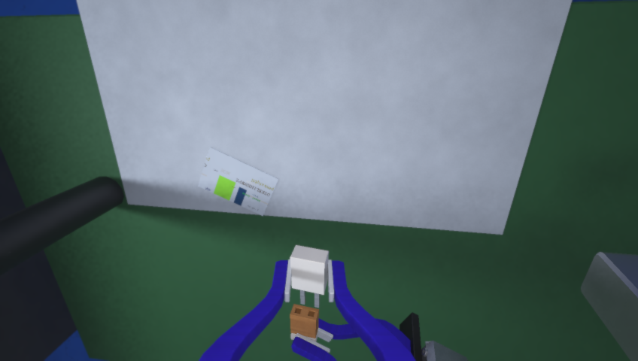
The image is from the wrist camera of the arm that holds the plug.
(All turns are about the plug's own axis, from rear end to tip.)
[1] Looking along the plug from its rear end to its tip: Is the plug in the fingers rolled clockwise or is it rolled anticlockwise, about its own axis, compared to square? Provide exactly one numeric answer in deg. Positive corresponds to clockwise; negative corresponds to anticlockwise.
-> 14.9

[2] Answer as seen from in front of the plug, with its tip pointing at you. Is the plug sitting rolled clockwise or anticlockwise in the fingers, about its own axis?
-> Anticlockwise
